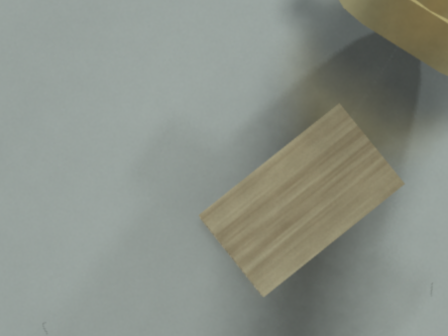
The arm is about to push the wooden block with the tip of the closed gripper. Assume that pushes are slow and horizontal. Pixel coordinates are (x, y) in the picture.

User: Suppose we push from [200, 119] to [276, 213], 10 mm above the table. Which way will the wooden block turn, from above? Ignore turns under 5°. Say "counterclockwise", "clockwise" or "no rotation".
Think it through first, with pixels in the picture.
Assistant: In the picture, it goes mostly down.
The center of mass is at [299, 201].
The push's line passes left of the center of mass.
Pushing down, left of the center of mass, turns it counterclockwise.
Answer: counterclockwise
